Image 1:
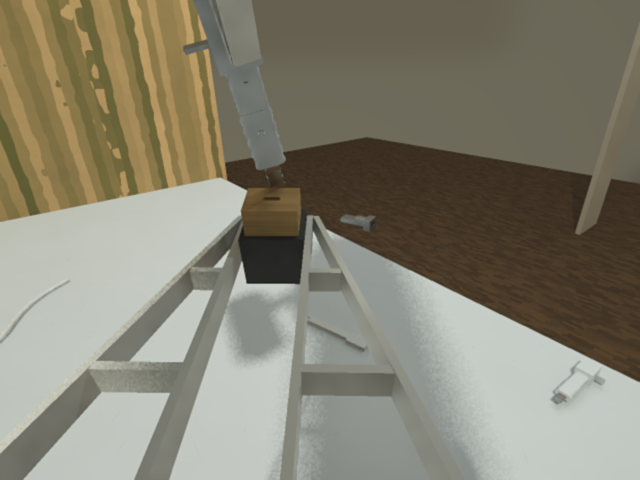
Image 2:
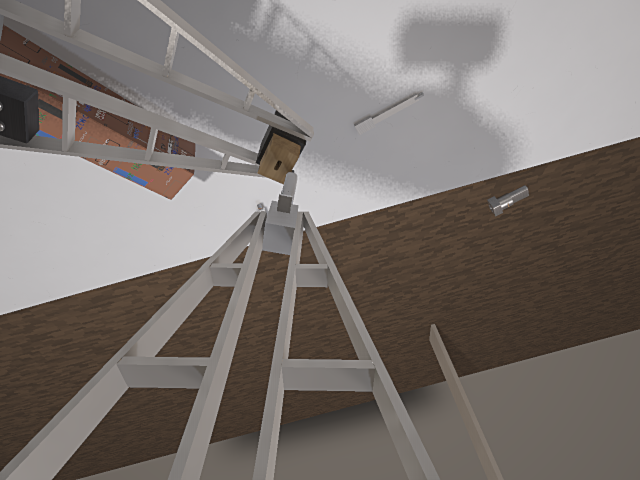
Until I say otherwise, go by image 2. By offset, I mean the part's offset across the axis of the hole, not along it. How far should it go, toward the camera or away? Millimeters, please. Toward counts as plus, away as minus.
+2.5 mm
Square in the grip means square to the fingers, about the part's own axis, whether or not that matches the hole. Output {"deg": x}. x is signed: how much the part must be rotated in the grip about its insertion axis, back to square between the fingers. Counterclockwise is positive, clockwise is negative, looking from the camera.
{"deg": 11}
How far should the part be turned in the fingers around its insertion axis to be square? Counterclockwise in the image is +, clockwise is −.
11°
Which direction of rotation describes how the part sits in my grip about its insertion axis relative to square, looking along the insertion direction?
Clockwise
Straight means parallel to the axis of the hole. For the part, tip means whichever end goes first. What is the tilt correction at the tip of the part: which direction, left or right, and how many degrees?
Left, 2°
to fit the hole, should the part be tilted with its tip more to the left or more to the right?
left
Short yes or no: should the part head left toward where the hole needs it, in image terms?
Yes
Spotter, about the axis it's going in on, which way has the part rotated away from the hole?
Counterclockwise
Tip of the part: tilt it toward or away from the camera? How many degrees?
Toward, 11°
